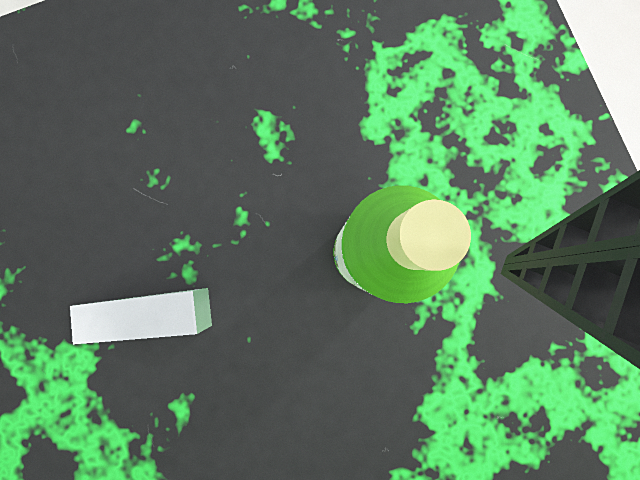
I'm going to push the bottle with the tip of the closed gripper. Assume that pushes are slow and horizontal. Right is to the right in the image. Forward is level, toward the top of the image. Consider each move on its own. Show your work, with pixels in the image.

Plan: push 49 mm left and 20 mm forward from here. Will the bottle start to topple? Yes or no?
Center of mass: (384, 248)
Path: (508, 266) to (386, 218)
The push is 175 mm up, and the edge of the base is 32 mm past the center of mass.
Tipping takes table friction over about 0.2, and most tables have more.
Answer: Yes

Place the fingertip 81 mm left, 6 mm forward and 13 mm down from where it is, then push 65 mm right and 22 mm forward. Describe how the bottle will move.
Center of mass: (384, 248)
Path: (309, 252) to (455, 204)
The push is 162 mm up, and the edge of the base is 32 mm past the center of mass.
Tipping takes table friction over about 0.2, and most tables have more.
Answer: It starts to tip over.
